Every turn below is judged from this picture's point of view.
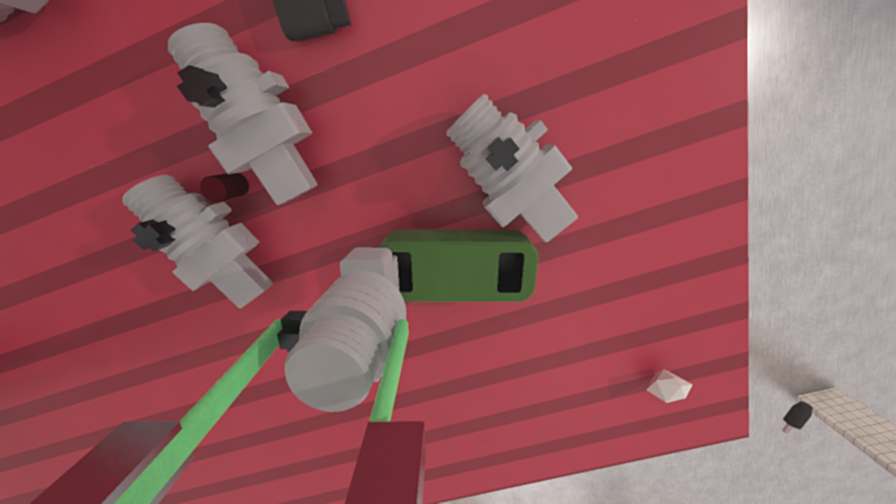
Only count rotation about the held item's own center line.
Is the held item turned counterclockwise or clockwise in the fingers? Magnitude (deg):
0.0°
